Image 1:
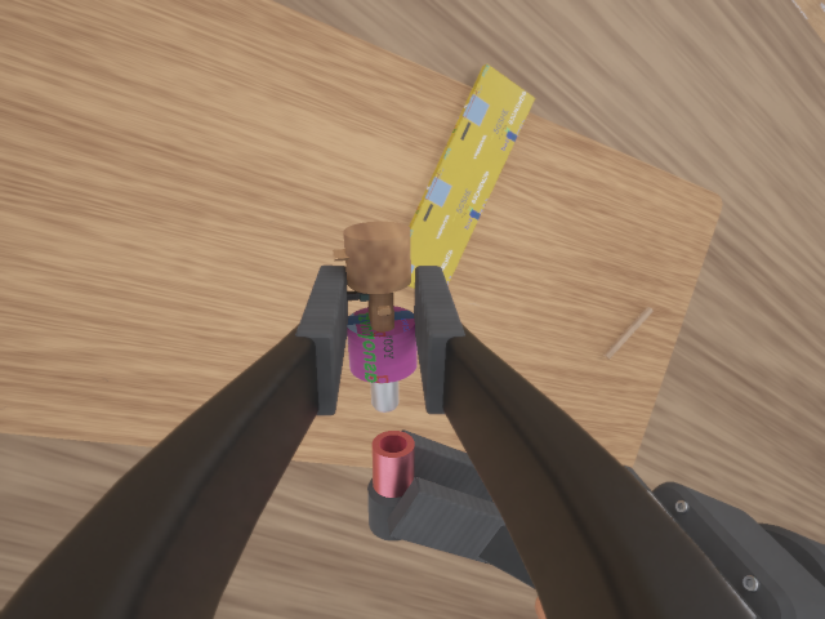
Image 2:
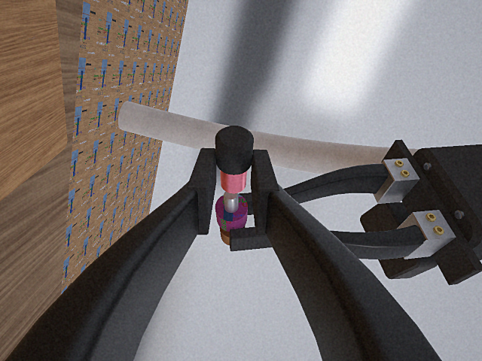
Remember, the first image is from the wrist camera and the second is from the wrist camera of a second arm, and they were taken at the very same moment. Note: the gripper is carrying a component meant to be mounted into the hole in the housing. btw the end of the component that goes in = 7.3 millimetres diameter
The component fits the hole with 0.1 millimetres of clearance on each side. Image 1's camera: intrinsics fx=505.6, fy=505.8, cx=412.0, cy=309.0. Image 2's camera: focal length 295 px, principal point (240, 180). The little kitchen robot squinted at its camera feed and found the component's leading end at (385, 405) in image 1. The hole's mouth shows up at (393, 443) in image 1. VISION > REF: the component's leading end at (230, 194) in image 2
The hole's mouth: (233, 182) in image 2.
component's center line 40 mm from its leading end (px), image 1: (378, 262)
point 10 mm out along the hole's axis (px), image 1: (393, 412)
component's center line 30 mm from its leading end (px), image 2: (232, 221)
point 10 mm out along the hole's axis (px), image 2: (233, 195)
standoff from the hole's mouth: 12 mm
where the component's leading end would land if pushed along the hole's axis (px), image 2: (231, 179)
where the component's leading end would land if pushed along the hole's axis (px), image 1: (385, 441)
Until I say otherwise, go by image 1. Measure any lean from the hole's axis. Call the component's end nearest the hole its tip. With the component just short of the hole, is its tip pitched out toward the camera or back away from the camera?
Back away from the camera
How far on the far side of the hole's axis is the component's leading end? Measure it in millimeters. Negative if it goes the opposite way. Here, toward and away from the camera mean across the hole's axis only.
1
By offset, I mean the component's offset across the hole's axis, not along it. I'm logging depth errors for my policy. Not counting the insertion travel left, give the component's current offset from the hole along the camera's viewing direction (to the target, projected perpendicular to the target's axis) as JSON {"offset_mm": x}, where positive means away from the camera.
{"offset_mm": 1}
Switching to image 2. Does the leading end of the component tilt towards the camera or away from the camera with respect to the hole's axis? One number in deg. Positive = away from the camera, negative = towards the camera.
-2.1
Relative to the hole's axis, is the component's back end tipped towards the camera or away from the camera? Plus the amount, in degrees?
away, 2.1 deg
